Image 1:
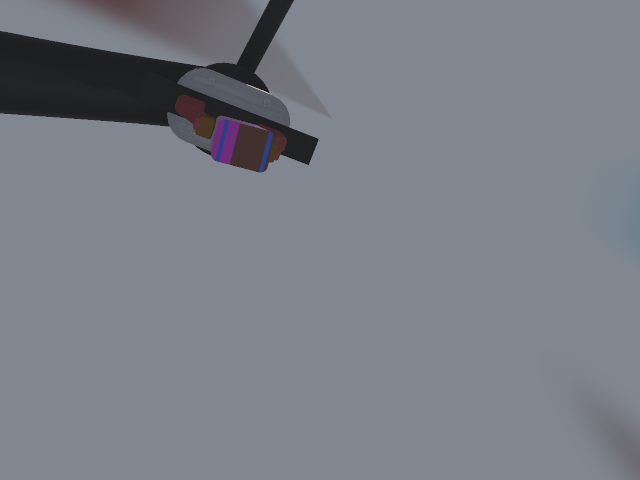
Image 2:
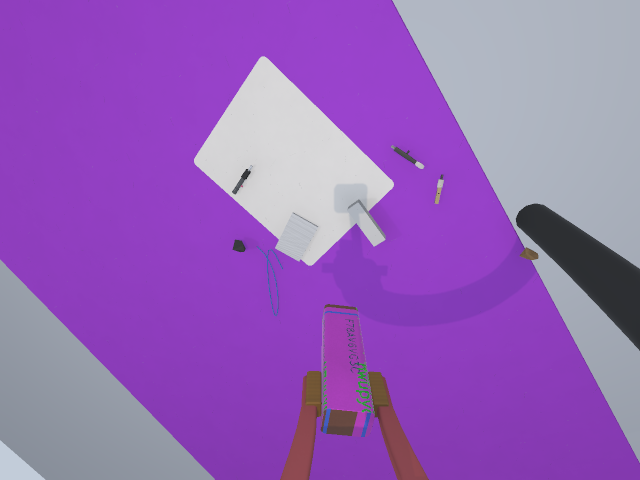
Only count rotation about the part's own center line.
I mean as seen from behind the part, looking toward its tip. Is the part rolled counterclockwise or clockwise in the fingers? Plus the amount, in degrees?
Clockwise, 6°
